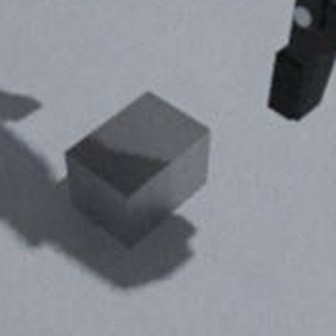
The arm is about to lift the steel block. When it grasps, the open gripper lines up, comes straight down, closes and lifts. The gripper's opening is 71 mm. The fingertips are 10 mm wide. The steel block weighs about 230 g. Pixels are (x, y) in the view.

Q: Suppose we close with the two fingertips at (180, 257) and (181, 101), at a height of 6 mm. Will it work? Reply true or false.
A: false
